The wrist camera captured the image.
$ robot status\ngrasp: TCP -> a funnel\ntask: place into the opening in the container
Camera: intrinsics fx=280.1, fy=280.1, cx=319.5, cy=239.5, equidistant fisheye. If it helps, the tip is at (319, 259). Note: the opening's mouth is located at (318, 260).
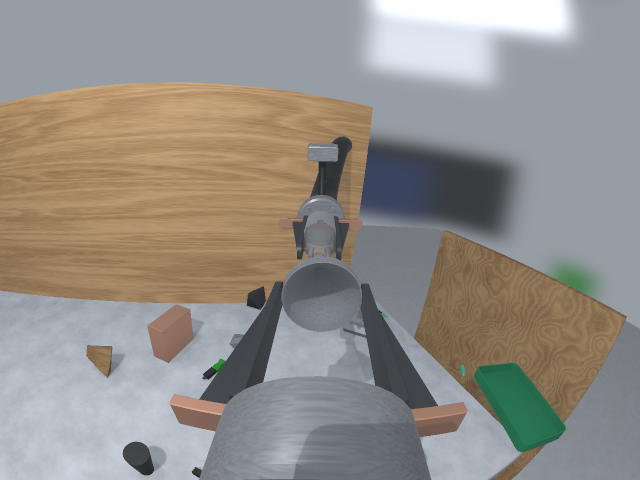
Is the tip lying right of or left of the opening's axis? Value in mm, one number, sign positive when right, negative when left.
0.3
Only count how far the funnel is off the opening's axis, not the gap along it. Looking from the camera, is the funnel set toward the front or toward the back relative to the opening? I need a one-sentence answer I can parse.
It is set toward the front.
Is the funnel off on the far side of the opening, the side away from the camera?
No
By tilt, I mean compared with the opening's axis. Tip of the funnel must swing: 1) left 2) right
2
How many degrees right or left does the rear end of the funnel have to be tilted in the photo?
2° left.
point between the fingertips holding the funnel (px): (321, 290)
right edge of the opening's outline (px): (327, 261)
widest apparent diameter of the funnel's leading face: 12 px
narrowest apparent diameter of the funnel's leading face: 11 px
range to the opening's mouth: 27.2 cm
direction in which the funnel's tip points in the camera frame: [-0.03, -0.30, 0.95]
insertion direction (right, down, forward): [0.02, -0.32, 0.95]
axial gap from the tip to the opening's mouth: 7.1 mm
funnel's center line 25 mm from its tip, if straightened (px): (318, 270)
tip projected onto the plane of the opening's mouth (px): (319, 256)
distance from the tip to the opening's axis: 4.2 mm
